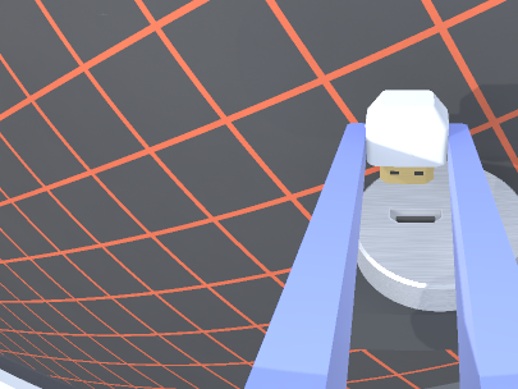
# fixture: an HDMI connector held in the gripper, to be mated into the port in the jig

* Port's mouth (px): (415, 216)
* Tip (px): (406, 178)
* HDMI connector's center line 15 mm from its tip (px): (407, 136)
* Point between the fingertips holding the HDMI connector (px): (407, 129)
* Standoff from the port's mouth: 17.1 mm
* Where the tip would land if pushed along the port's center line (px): (406, 220)
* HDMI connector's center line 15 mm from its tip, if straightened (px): (407, 136)
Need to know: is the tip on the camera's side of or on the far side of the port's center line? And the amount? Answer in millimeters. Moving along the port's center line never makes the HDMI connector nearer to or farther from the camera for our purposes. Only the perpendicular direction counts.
1.6 mm to the camera's side
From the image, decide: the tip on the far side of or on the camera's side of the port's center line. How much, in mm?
1.6 mm to the camera's side
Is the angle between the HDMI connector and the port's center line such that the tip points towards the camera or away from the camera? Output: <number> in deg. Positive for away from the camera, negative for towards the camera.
0
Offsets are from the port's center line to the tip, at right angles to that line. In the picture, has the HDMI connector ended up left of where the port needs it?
Yes
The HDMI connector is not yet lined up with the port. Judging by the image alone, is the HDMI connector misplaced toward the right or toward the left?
Toward the left
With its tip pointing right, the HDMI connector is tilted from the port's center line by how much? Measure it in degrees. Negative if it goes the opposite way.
0
